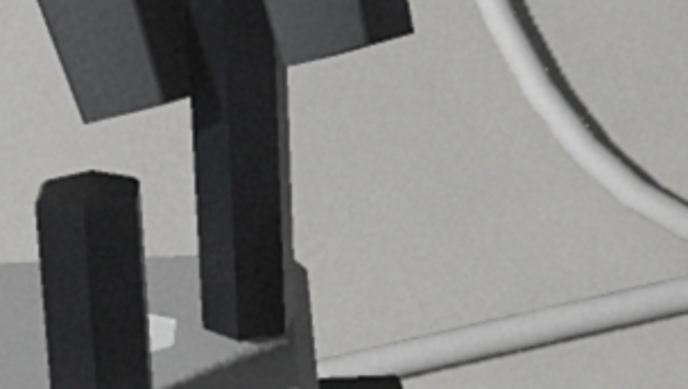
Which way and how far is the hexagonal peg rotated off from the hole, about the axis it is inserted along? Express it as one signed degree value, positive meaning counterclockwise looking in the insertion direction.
-14°

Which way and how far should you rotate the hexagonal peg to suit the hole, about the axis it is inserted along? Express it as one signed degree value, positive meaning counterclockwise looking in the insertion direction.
+14°

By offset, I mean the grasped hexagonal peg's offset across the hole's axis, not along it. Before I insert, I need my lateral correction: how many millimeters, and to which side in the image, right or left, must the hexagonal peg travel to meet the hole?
10.0 mm, left

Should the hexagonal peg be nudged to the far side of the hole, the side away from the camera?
Yes

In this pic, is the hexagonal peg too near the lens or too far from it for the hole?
Too near
